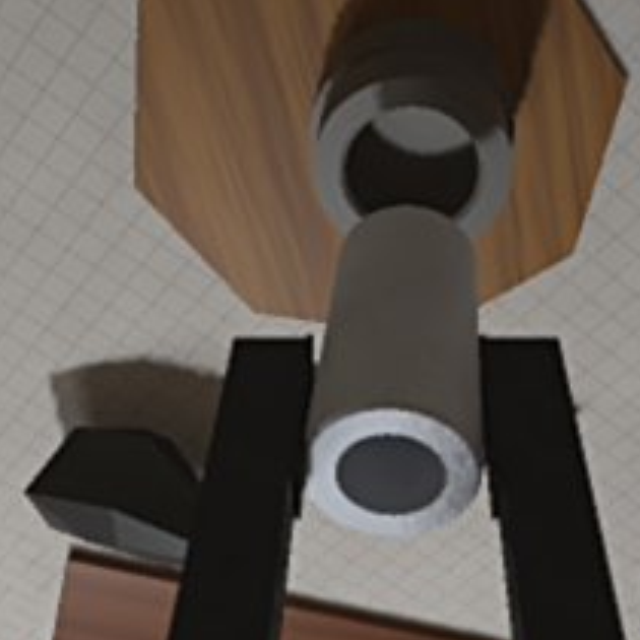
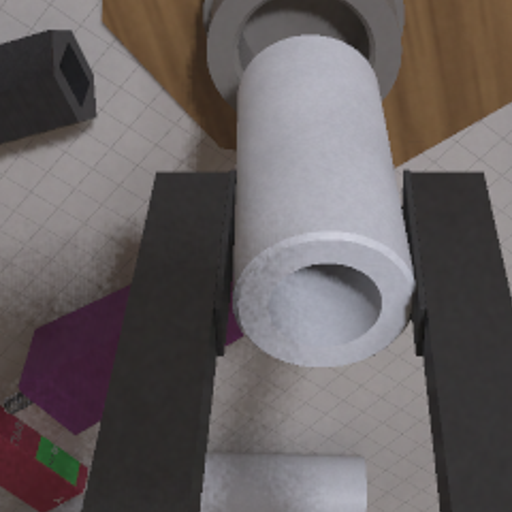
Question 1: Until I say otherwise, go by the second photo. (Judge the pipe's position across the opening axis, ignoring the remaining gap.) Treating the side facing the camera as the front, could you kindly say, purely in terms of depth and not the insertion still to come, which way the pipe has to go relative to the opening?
Toward the back

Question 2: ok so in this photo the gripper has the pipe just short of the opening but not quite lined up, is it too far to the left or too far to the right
too far to the right

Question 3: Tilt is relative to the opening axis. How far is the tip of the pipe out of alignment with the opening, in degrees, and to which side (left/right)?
2 degrees, left

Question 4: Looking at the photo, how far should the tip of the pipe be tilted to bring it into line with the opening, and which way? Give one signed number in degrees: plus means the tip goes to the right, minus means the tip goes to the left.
2°
